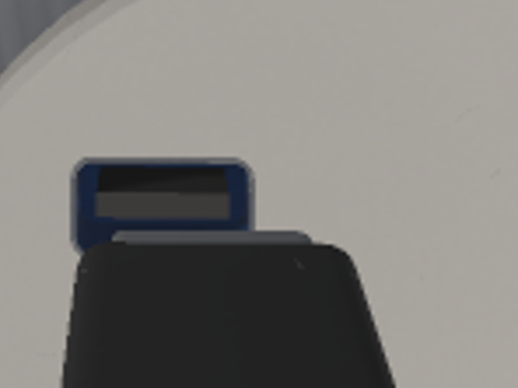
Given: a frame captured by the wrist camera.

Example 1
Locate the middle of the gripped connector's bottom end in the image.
(211, 280)
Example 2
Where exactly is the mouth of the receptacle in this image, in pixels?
(162, 208)
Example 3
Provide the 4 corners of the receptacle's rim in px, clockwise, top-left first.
(76, 162), (249, 163), (249, 255), (75, 253)
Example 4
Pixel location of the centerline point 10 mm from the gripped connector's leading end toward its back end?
(217, 340)
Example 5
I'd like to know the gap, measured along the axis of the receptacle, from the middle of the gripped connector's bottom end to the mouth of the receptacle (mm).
25.4 mm
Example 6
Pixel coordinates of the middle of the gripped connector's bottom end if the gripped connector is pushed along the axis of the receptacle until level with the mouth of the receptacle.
(201, 167)
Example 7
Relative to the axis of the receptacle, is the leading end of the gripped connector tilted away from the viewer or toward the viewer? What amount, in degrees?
0°
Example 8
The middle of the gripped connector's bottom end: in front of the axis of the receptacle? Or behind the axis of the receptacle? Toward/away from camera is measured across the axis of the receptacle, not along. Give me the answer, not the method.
in front
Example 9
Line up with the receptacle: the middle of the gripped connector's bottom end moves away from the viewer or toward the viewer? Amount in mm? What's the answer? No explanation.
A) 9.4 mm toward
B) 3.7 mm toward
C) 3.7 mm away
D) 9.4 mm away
C
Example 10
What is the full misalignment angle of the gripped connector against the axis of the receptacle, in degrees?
0°
